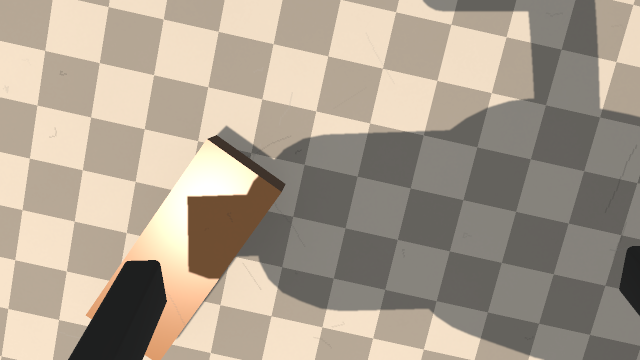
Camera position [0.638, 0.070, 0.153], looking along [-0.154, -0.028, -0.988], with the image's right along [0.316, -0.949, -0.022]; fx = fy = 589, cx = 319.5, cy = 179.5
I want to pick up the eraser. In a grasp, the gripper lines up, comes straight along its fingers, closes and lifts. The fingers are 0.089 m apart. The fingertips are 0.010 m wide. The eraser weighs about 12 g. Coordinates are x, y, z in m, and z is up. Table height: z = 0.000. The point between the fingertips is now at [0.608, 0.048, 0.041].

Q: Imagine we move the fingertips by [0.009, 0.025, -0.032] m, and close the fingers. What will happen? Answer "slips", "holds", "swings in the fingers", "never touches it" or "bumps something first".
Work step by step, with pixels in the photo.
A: Open fingertips: [117, 173] and [476, 161]
Their height above the table: 0.009 m
Way in: clear.
The fingers overlap it by 0.005 m from their tips.
They meet a corner or a slope.
That's too steep for friction to hold.
Answer: slips
